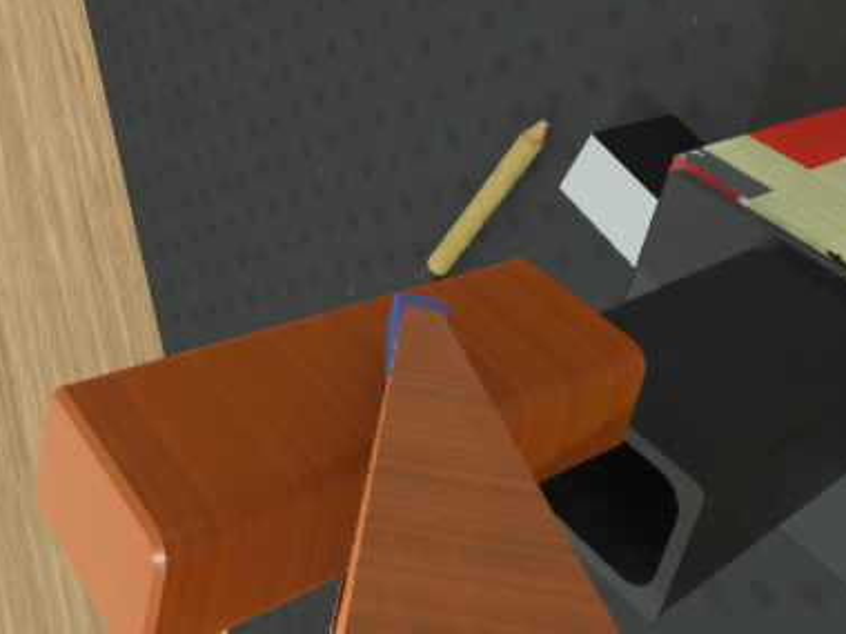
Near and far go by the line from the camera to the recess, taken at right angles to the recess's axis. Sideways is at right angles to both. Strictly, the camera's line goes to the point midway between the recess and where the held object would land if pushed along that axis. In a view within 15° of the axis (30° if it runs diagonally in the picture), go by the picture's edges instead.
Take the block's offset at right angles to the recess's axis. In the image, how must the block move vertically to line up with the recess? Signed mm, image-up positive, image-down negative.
-17.4 mm
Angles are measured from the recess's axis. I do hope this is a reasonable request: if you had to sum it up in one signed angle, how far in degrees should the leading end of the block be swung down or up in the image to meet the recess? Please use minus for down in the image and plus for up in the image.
+2°
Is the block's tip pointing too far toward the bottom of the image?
Yes
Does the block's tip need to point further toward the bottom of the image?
No
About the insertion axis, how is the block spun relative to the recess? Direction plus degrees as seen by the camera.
CCW 3°
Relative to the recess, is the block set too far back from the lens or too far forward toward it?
Too far forward toward the lens, 12.3 mm.
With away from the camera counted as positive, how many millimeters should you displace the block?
12.3 mm
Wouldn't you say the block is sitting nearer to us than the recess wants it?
Yes
